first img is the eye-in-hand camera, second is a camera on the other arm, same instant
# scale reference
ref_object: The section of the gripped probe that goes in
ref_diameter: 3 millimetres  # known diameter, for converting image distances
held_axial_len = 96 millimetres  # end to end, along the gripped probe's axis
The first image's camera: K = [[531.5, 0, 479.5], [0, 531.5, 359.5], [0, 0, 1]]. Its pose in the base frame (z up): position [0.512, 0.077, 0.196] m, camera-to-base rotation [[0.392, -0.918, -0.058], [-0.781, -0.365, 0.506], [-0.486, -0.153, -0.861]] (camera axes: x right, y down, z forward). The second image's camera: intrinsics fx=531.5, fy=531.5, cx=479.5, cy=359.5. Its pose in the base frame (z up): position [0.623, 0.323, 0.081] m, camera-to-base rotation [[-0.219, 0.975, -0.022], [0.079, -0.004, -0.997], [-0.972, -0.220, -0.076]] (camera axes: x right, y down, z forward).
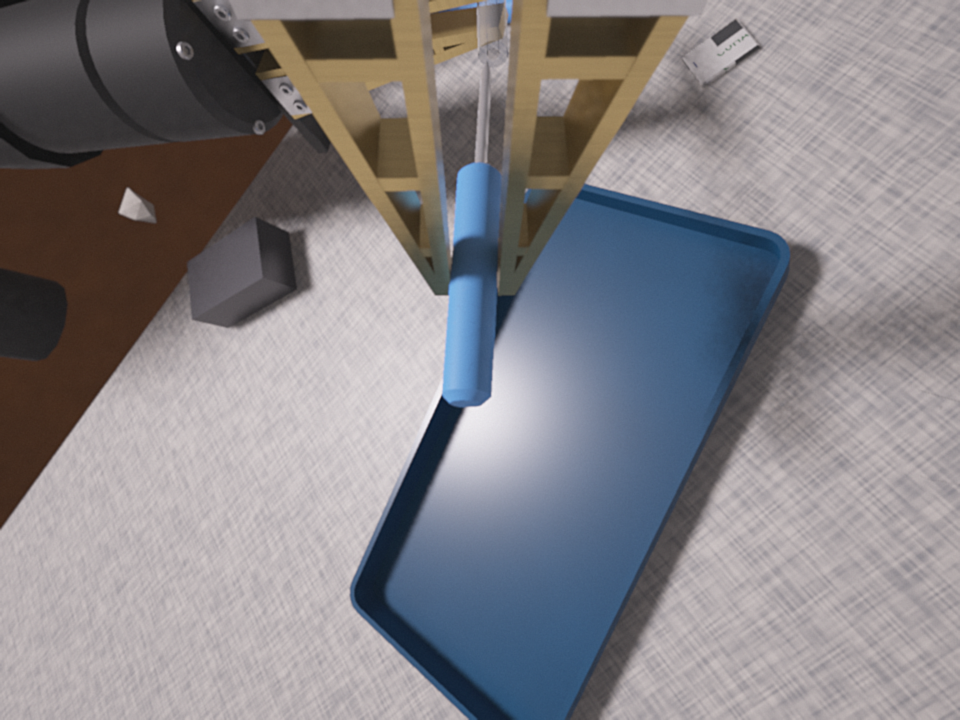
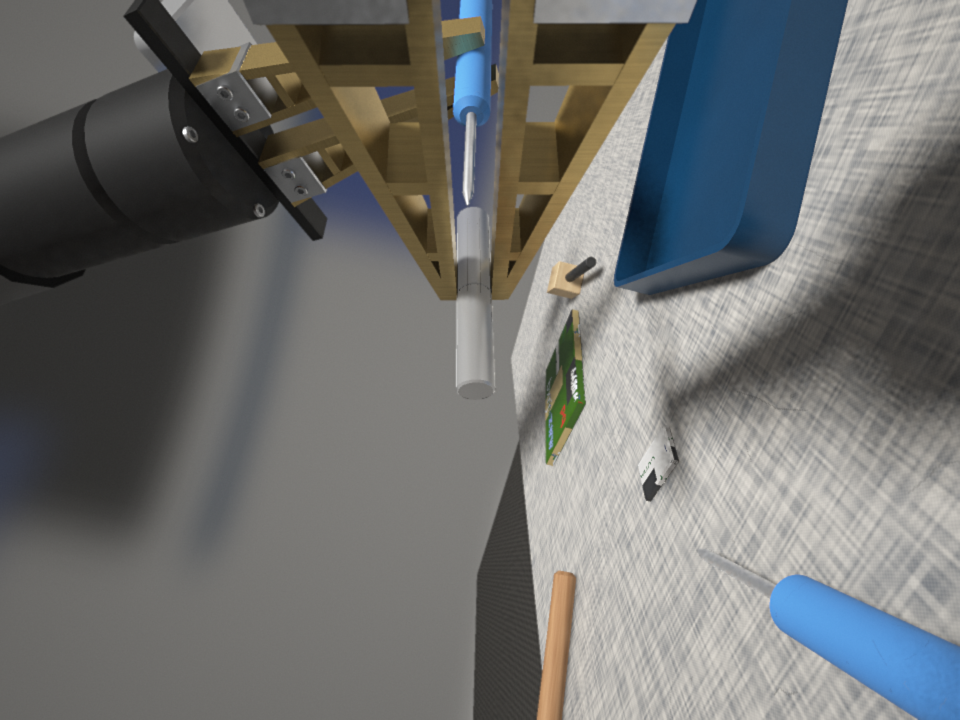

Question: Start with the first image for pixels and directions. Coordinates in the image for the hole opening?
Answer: (493, 54)
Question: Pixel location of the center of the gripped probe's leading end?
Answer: (486, 61)
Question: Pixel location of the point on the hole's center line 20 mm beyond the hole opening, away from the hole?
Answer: (495, 109)
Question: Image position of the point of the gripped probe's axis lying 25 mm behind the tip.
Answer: (482, 136)
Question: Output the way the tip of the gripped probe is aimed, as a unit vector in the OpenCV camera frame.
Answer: [0.05, -0.95, 0.30]
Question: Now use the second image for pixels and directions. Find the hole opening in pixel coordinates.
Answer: (473, 219)
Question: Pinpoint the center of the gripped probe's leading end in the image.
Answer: (467, 205)
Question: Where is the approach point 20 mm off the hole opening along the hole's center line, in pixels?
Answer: (472, 170)
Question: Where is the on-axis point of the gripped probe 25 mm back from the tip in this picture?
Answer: (470, 140)
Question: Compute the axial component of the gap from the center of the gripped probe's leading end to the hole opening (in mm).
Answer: 3.9
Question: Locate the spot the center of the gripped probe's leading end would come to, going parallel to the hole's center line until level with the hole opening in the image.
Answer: (467, 214)
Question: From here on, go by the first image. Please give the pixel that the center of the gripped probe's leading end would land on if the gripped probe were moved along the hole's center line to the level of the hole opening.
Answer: (486, 51)
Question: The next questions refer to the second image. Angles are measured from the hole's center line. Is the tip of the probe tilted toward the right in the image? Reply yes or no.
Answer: no
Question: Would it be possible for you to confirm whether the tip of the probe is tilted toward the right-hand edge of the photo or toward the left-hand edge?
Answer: It is tilted toward the left-hand edge.
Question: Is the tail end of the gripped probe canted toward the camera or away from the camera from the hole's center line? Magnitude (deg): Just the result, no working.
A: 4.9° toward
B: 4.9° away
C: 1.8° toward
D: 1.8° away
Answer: A
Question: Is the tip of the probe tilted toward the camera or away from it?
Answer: away
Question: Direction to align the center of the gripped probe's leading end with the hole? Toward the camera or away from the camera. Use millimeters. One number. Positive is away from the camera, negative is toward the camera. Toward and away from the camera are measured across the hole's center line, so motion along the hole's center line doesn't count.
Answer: 1.5
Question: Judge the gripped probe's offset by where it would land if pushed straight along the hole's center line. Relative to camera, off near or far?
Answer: Near
